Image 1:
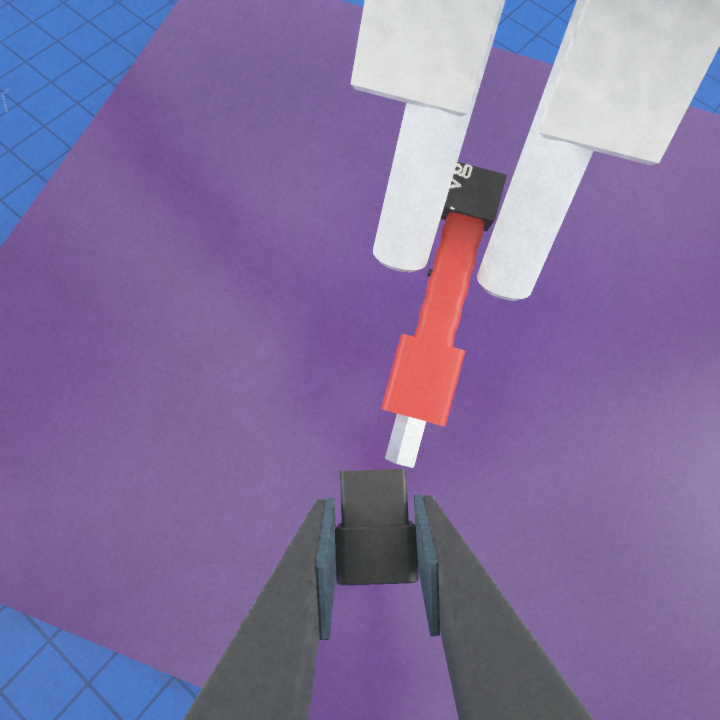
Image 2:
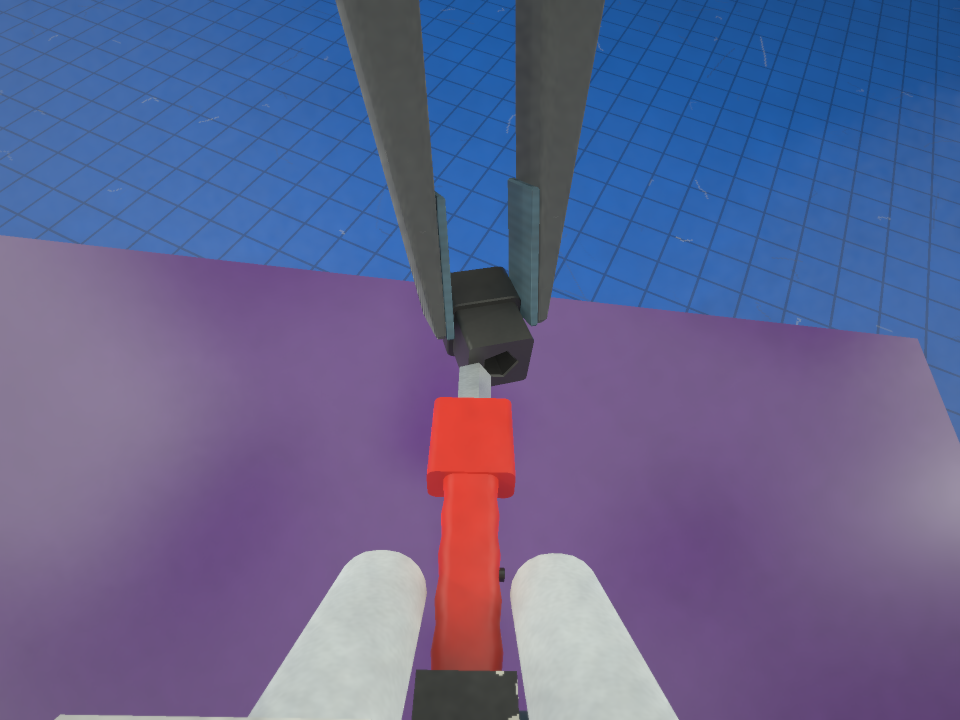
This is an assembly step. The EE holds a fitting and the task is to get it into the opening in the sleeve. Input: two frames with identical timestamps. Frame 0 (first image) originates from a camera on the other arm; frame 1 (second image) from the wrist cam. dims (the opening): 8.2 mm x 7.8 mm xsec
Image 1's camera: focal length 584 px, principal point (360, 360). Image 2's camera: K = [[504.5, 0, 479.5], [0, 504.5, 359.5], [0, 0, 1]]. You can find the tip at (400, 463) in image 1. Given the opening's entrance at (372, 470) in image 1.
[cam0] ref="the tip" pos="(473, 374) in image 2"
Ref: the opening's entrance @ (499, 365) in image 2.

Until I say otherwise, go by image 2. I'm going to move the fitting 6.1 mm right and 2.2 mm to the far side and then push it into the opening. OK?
No. Swing the fitting's rear end 14° right and 14° to the far side, pivoting on its tip. Then make that move, and slide it straight in.

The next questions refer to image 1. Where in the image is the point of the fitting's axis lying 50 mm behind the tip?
(454, 259)

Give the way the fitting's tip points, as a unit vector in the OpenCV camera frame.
[-0.26, 0.96, -0.04]

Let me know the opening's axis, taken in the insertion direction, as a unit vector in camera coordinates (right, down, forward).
[0.04, 0.98, -0.20]

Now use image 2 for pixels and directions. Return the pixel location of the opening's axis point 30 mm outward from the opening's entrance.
(549, 482)

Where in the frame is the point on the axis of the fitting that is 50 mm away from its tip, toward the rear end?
(468, 605)

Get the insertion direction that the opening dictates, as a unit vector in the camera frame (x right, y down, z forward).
[-0.29, -0.73, 0.62]

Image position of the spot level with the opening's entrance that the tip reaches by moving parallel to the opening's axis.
(471, 369)

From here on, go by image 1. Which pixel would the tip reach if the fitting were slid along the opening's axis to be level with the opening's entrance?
(400, 469)

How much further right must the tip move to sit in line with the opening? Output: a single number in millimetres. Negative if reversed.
-6.5
